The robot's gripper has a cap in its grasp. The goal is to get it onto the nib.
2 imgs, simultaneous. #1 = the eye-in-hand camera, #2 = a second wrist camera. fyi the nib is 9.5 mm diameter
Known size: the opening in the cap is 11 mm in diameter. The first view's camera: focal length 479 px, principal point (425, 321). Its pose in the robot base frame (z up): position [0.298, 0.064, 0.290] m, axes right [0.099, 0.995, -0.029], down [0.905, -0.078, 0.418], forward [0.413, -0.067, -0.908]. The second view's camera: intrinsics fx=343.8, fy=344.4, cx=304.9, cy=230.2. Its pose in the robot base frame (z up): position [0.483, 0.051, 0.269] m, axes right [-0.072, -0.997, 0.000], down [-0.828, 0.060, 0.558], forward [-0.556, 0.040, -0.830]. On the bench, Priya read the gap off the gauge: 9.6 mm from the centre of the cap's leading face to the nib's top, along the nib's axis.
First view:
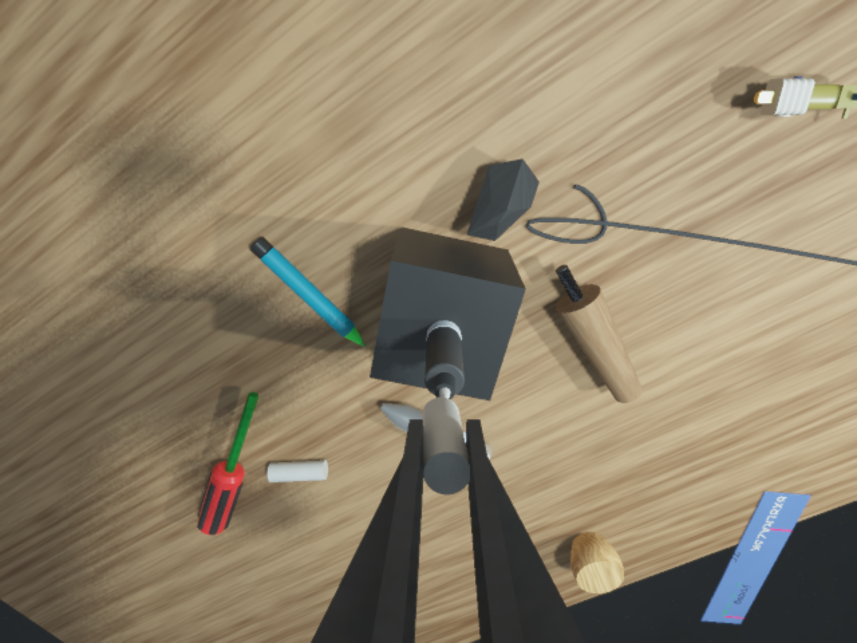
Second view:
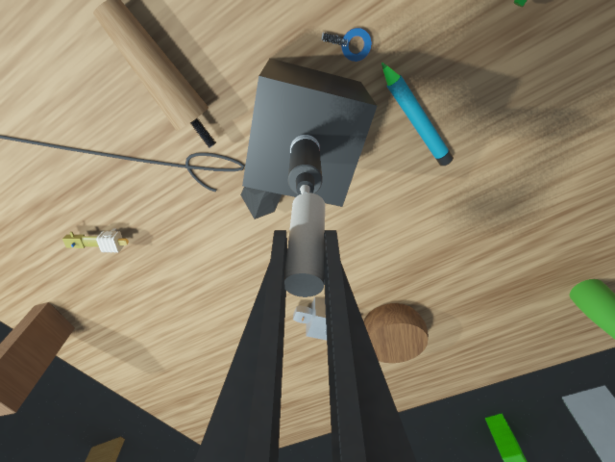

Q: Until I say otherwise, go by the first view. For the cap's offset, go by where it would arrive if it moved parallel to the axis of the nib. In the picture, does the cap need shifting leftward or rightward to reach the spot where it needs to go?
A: It needs shifting rightward.
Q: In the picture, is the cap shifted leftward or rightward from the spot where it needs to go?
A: It's shifted leftward.
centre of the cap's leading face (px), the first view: (440, 414)
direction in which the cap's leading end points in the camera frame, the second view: [0.05, -0.71, 0.70]
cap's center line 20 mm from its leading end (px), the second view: (306, 238)
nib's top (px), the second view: (305, 194)
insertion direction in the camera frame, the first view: [0.03, -0.42, 0.91]
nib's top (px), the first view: (444, 400)
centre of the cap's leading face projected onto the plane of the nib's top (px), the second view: (308, 194)
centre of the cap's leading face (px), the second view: (308, 205)
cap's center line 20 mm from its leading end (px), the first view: (443, 438)
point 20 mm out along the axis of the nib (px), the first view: (445, 431)
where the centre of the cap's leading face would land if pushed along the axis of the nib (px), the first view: (440, 400)
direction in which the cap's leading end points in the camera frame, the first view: [-0.02, -0.22, 0.97]
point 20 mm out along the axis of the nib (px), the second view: (305, 217)
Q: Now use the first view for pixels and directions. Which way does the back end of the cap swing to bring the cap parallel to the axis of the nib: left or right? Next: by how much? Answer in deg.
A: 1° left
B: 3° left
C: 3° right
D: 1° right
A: B
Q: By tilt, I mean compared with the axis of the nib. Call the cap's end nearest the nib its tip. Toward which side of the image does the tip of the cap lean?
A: Left
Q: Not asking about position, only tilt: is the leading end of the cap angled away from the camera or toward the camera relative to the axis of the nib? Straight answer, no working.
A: away
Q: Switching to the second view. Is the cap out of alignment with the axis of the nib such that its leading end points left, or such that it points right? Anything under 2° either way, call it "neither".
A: right
